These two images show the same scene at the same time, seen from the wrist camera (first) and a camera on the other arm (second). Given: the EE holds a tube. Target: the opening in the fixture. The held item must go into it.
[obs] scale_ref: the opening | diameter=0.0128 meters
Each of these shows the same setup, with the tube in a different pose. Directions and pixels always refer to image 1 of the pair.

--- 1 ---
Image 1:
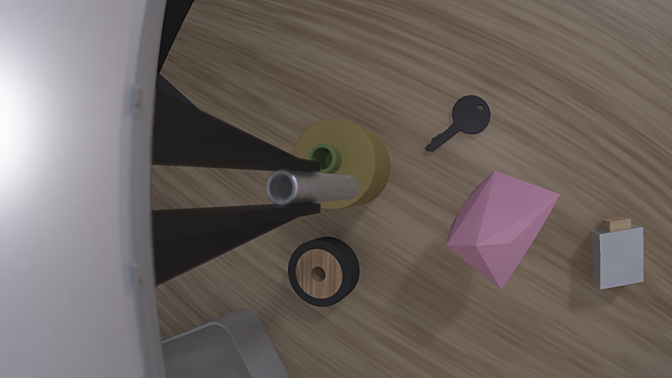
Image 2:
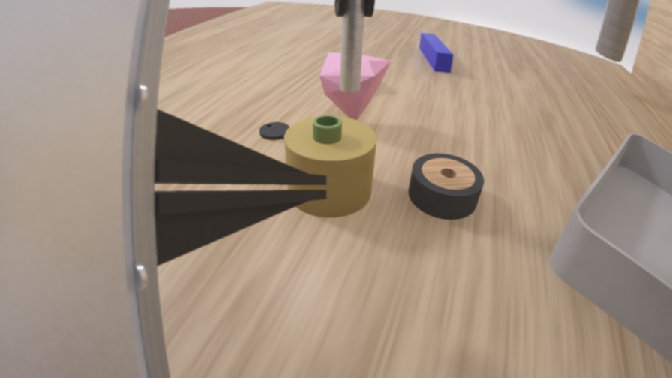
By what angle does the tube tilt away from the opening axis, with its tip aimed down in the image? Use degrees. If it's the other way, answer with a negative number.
0.0
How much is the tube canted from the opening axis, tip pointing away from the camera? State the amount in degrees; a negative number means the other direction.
0.0
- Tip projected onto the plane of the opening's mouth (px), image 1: (354, 187)
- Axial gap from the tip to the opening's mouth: 11.3 mm

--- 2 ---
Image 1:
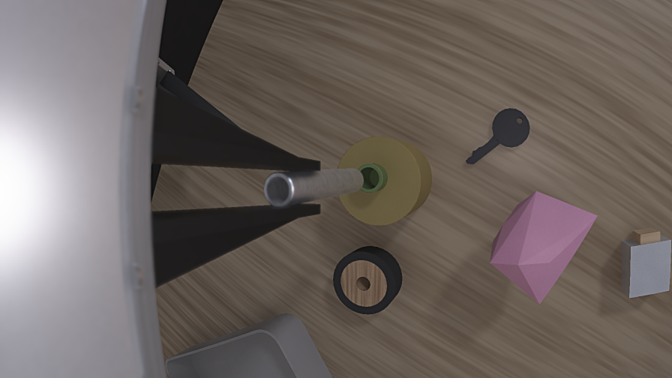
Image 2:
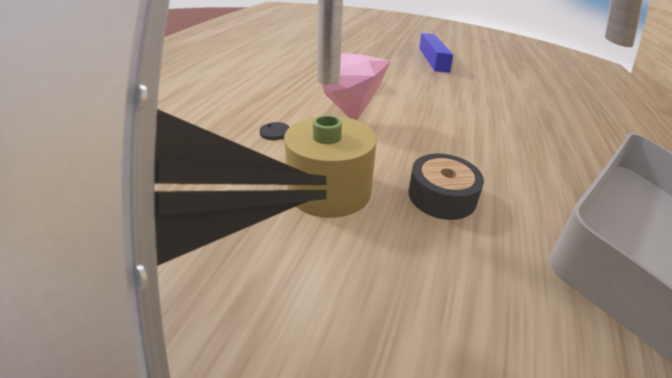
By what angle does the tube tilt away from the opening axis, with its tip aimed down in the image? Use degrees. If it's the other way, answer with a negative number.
-0.2
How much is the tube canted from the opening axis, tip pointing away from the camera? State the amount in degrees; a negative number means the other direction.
0.5
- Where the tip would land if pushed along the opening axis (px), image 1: (368, 178)
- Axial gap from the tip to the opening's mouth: 24.5 mm

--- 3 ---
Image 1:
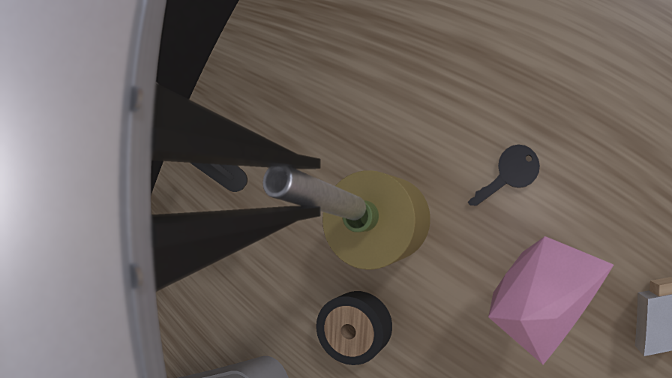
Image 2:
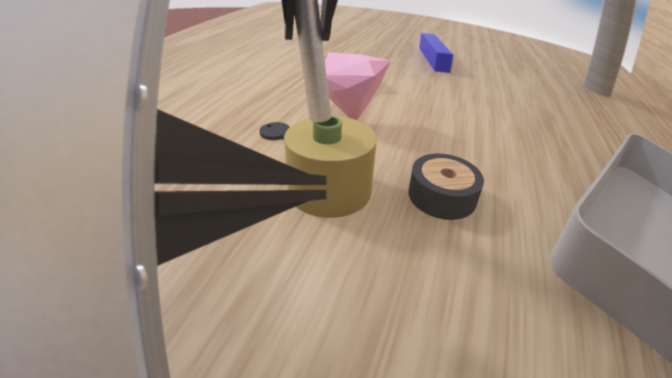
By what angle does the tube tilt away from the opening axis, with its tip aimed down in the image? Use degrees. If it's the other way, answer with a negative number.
7.2
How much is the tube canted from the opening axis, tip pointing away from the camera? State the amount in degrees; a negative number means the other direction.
0.2
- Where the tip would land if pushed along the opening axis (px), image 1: (356, 208)
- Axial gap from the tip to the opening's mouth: 2.8 mm

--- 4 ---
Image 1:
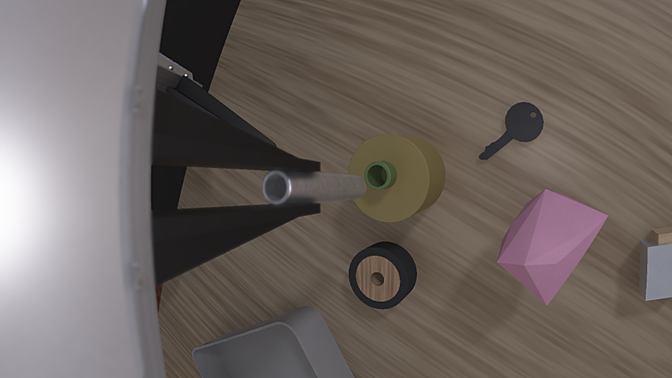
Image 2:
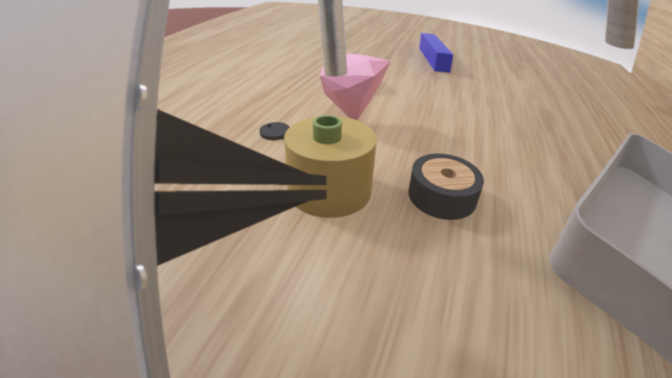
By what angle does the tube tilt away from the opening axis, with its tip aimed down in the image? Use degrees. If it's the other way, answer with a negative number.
4.5
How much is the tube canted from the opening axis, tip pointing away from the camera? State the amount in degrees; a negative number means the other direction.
5.4
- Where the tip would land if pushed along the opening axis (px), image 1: (378, 183)
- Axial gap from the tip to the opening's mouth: 28.3 mm

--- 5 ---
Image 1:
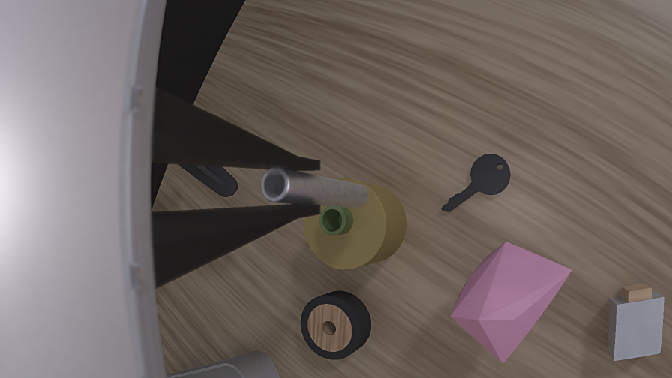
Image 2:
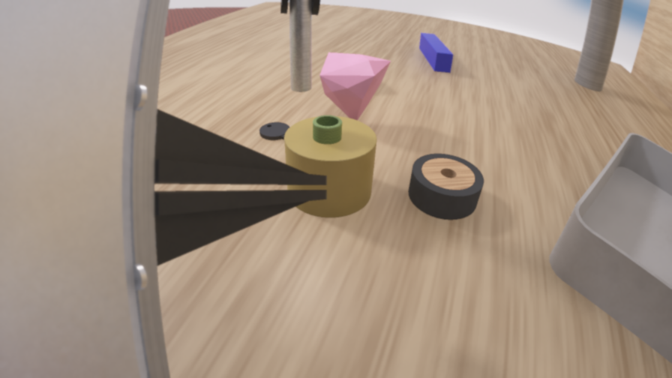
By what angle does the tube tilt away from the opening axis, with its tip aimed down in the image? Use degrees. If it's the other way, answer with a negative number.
0.0
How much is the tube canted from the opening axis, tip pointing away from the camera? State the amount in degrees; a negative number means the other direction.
0.2
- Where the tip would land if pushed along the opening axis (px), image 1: (367, 197)
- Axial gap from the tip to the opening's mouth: 12.4 mm

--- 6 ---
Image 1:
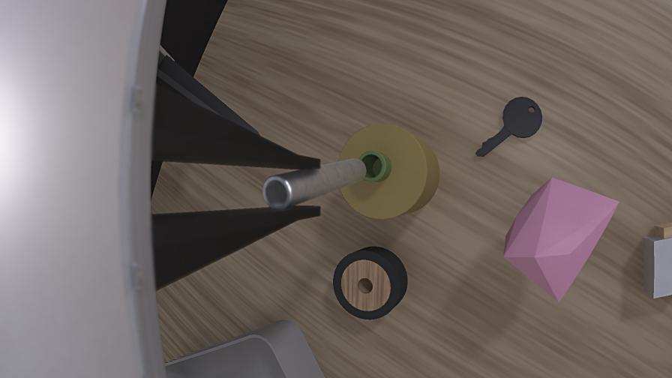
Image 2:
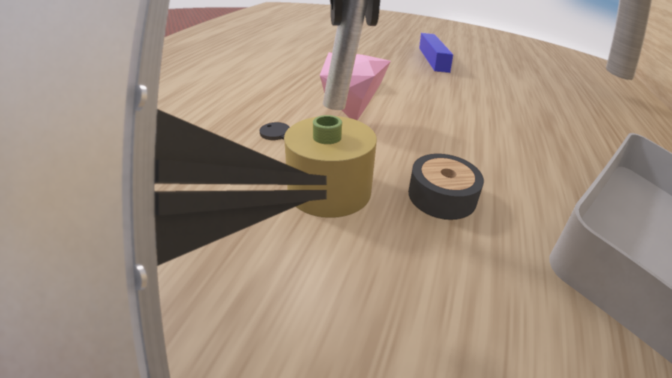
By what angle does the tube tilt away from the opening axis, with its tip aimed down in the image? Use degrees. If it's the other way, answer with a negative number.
-8.8
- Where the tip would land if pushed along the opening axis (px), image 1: (363, 171)
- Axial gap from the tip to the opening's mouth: 11.5 mm
